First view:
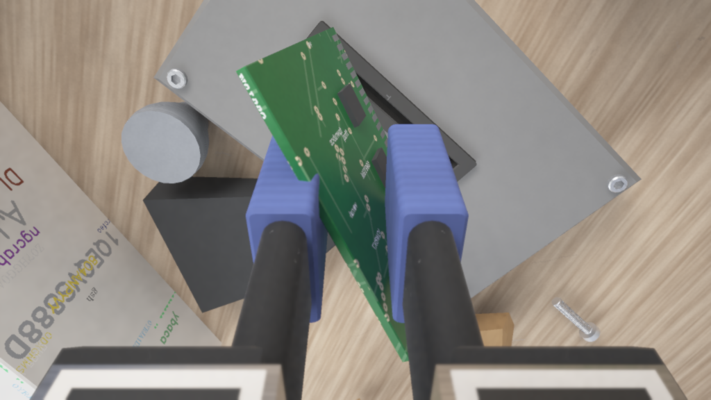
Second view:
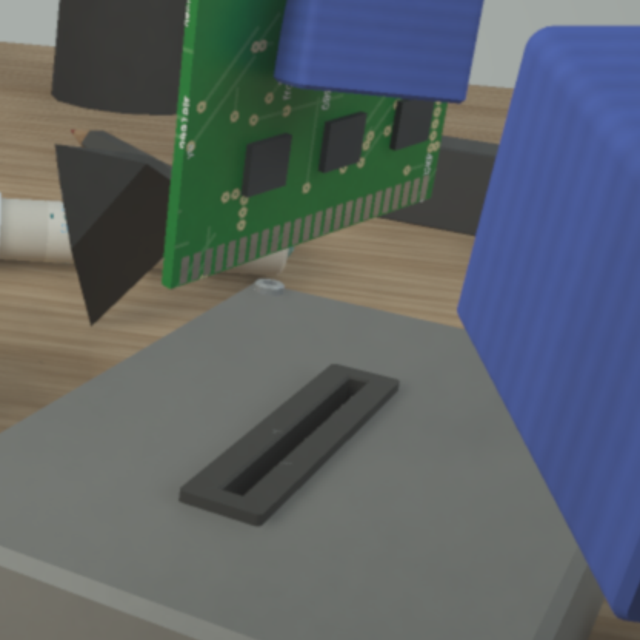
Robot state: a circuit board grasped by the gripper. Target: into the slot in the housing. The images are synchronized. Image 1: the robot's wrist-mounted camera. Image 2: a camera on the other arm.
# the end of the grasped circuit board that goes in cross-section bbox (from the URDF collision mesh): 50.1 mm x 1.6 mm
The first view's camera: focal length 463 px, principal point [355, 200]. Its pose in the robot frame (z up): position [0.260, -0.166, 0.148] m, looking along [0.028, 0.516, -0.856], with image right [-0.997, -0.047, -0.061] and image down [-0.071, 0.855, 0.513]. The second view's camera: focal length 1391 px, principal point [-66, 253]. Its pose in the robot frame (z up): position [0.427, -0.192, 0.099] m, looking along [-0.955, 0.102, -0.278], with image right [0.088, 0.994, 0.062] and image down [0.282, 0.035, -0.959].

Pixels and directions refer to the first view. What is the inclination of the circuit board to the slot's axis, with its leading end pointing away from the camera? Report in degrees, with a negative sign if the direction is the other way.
4
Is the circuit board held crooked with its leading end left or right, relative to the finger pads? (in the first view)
Right
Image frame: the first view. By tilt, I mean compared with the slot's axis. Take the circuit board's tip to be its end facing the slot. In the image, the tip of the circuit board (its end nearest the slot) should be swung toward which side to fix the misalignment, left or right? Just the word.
left
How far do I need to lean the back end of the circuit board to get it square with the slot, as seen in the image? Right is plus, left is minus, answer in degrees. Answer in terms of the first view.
9°
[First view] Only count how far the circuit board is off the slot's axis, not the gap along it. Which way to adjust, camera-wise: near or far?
Far.
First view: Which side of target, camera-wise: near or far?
Near.
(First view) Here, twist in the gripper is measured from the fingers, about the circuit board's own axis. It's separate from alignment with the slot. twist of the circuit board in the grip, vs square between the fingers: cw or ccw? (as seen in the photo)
ccw
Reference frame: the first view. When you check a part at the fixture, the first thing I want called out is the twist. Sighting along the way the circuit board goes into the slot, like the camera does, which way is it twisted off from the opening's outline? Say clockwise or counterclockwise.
clockwise
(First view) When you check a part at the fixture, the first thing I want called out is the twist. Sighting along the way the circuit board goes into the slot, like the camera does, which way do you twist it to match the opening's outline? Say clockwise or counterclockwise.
counterclockwise
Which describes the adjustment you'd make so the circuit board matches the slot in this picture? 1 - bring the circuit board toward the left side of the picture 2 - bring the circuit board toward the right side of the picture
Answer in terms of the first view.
2
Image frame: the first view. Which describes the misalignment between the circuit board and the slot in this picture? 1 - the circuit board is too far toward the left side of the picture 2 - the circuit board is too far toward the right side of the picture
1
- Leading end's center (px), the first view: [383, 136]
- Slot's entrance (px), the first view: [391, 111]
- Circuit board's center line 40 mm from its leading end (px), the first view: [337, 224]
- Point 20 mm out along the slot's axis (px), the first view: [391, 140]
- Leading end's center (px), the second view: [305, 239]
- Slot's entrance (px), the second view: [301, 428]
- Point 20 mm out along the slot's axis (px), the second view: [321, 290]
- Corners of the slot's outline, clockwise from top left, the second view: [220, 488], [349, 376], [367, 380], [241, 494]
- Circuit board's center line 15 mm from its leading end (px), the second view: [320, 131]
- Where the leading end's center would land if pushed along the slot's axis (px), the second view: [277, 435]
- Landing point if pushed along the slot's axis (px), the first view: [384, 96]
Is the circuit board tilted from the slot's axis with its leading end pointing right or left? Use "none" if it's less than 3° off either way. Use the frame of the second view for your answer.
none
